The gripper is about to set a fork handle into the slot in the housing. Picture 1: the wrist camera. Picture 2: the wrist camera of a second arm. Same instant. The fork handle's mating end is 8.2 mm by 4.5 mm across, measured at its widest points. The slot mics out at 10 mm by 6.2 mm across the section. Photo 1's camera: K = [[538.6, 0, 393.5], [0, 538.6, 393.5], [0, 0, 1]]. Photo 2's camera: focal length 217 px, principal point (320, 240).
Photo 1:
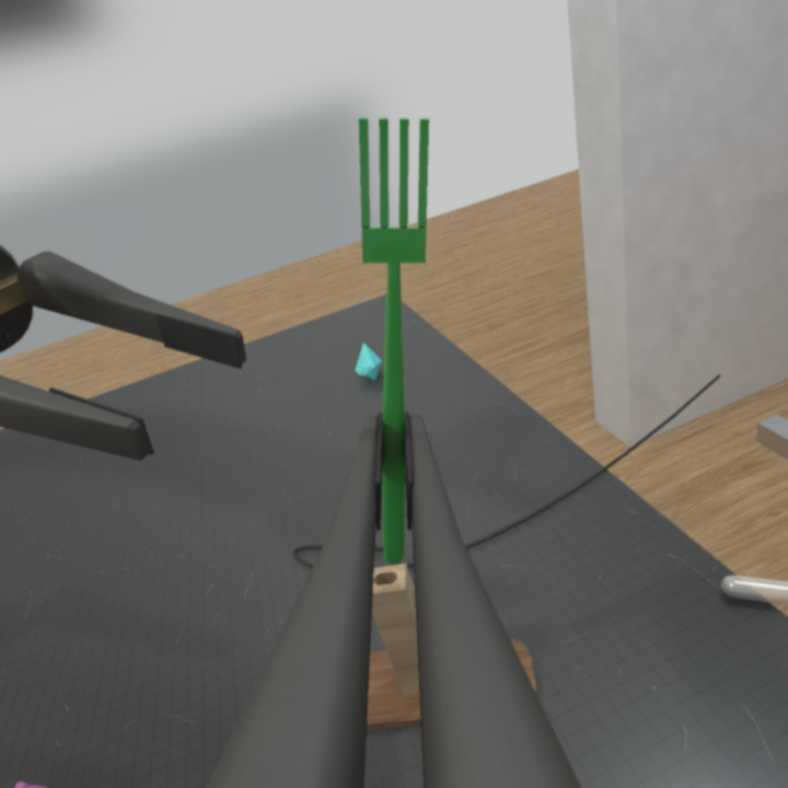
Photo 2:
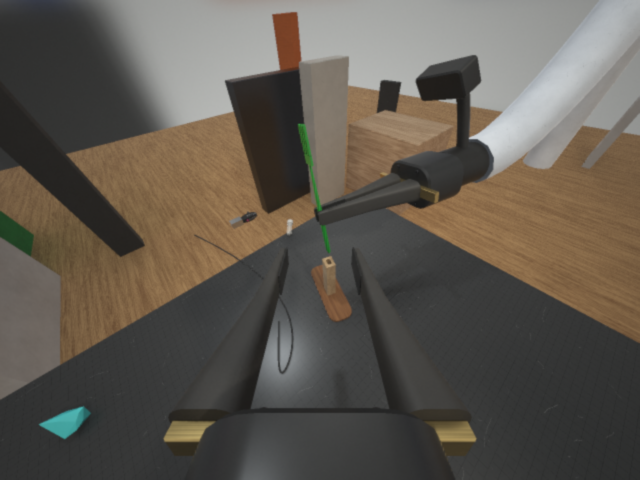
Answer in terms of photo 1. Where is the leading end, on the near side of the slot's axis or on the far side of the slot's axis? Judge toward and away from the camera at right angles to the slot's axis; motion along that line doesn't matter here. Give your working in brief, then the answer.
Photo 1: leading end at (393, 562), slot at (385, 578)
Photo 2: leading end at (328, 252), slot at (328, 261)
Let g be the gap along the axis, d the offset away from photo 1's camera, and s the offset to the right in photo 1
s ≈ 5.3 mm
In photo 1 it looks 4.4 mm out along the axis: 0.68 g + 0.73 d - 0.01 s = 4.4
In photo 2 it looks 12.7 mm out along the axis: 0.63 g - 0.48 d + 0.61 s = 12.7
Solving: g = 11.5 mm, d = -4.6 mm
=> Near side

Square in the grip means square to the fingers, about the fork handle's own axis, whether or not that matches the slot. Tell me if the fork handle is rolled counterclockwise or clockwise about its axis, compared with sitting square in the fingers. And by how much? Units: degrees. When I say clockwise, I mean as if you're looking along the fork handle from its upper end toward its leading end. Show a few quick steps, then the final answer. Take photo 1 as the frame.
Across its leading end, its midline runs from (387, 562) to (400, 562)
Square in the fingers, that would run from (387, 562) to (400, 562)
So it's rolled about 0°
=> 0 degrees

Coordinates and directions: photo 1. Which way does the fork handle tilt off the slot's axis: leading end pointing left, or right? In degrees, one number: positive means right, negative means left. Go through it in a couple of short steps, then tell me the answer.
Leading end at (393, 562)
50 mm back along its center line: (393, 455)
If it were straight, that would be at (359, 463)
The difference has a component of 35.0 px right
At about 2.87 px/mm, that's 35.0 / 2.87 = 12.2 mm
Its upper end leans asin(12.2 / 50) = 14° that way, so its leading end points left
=> -14

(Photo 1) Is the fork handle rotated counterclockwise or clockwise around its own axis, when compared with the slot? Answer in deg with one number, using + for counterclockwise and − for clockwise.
3
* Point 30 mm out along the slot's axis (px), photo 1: (366, 525)
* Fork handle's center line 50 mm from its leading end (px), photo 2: (321, 220)
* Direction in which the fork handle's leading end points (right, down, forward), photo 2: [0.19, 0.81, 0.55]
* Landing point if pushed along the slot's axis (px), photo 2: (328, 257)
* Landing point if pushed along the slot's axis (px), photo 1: (400, 581)

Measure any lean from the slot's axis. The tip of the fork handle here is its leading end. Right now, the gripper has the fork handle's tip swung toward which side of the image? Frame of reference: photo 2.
Right

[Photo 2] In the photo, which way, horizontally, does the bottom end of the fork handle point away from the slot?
Right
